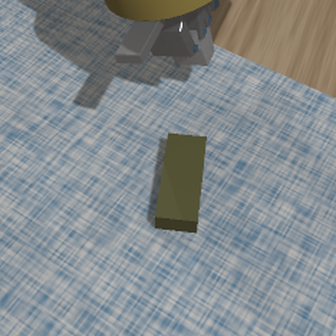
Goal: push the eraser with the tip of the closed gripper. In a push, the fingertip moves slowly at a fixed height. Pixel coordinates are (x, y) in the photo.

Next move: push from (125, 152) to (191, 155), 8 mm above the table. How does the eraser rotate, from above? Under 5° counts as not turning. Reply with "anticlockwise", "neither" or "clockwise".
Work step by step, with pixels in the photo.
In the photo, it goes mostly right.
The center of mass is at (181, 181).
The push's line passes above the center of mass.
Pushing right, above the center of mass, turns it clockwise.
Answer: clockwise
